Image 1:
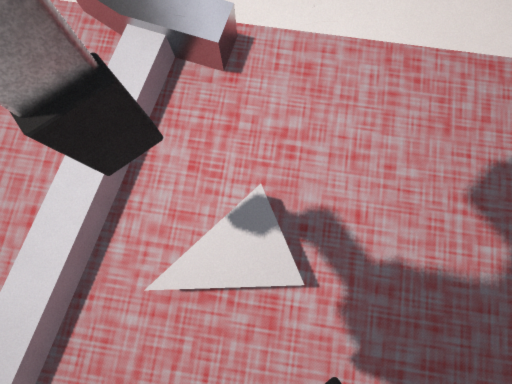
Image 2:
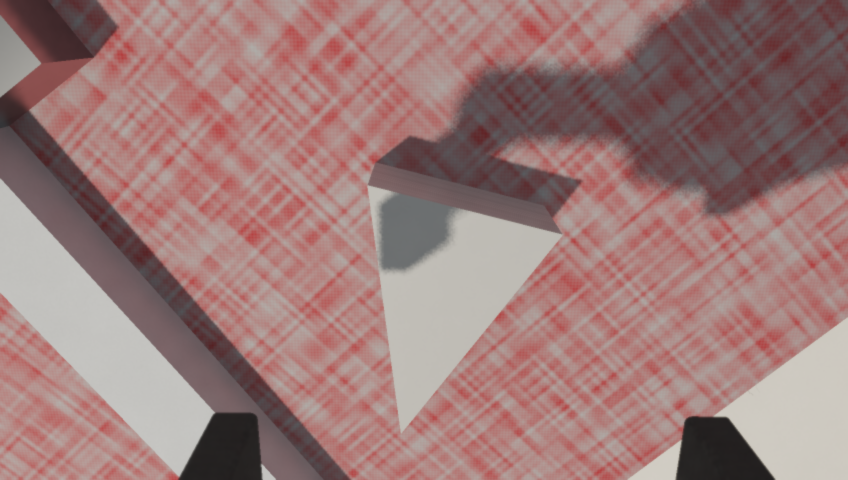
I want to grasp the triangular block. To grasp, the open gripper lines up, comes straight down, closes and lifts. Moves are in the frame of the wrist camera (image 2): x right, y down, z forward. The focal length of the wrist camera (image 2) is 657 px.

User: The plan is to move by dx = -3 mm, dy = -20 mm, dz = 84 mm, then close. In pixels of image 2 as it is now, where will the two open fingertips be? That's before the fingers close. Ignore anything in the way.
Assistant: (314, 314) and (570, 316)

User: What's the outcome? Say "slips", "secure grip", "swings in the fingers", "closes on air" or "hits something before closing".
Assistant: secure grip
